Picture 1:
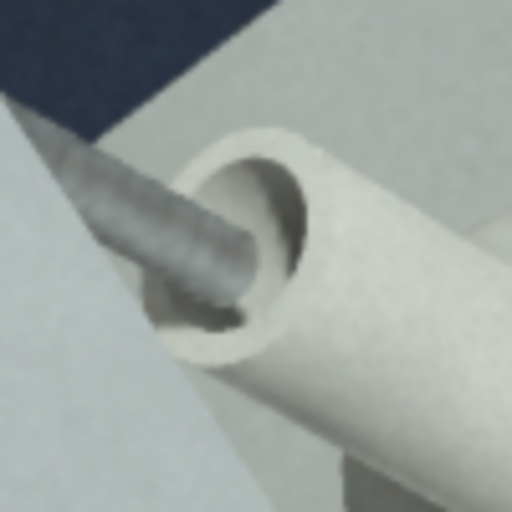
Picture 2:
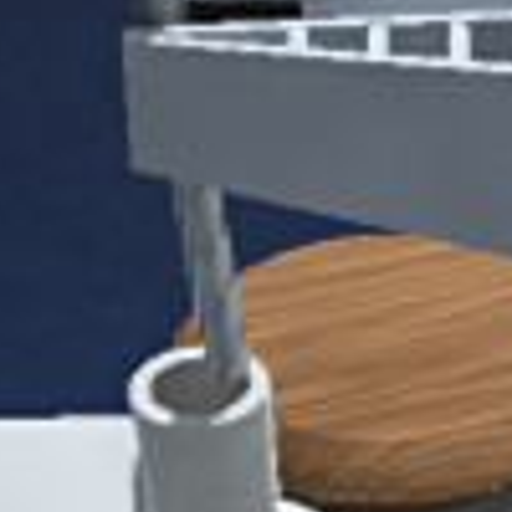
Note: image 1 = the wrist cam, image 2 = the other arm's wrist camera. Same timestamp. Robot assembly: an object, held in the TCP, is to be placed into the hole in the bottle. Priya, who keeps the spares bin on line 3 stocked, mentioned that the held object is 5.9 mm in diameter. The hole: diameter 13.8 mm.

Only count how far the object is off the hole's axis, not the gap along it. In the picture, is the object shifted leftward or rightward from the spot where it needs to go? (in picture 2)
It's shifted rightward.
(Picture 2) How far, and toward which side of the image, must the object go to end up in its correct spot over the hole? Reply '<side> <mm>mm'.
left 4mm
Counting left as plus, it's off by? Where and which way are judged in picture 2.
-4 mm
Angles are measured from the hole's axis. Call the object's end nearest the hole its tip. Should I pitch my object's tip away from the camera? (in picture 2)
No.
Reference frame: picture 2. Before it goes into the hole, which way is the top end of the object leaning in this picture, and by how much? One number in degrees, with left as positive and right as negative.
3.9°
